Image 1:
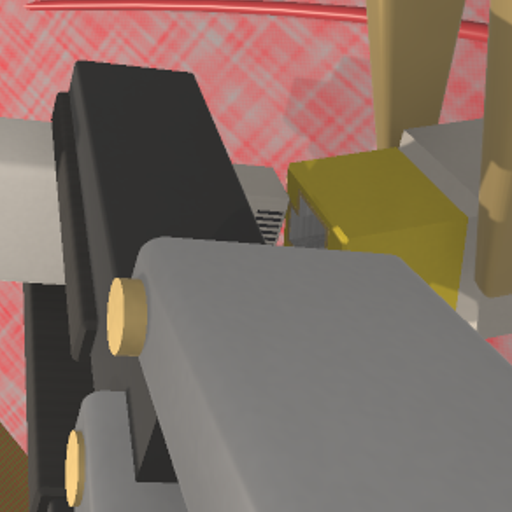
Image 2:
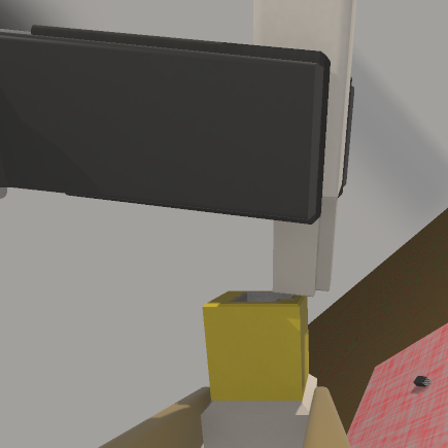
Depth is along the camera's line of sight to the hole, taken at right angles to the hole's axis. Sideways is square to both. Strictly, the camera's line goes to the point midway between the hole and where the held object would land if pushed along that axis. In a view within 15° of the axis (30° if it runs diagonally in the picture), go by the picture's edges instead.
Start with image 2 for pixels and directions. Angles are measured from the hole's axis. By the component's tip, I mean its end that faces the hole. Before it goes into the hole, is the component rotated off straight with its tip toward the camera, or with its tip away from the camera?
It's rotated with its tip away from the camera.
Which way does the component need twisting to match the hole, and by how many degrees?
Counterclockwise, 2°
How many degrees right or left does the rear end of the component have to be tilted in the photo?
3° left.
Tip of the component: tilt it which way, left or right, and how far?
3° to the right
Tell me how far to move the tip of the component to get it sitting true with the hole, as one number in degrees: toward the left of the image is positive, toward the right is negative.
-3°
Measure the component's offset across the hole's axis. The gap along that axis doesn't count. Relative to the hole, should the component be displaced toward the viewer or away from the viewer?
Away from the viewer
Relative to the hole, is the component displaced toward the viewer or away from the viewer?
Toward the viewer
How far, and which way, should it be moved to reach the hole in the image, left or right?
6.6 mm left
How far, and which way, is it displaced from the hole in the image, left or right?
6.6 mm right
